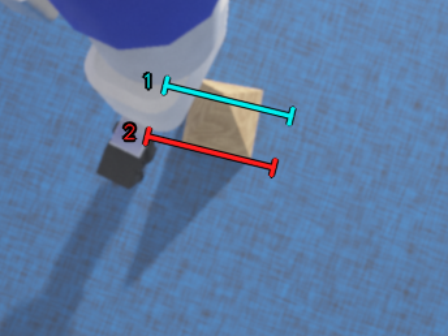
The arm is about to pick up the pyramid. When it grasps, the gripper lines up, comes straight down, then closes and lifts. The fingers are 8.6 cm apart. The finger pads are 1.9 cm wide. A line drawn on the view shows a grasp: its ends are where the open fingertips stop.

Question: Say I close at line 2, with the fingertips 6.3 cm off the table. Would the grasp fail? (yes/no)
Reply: yes
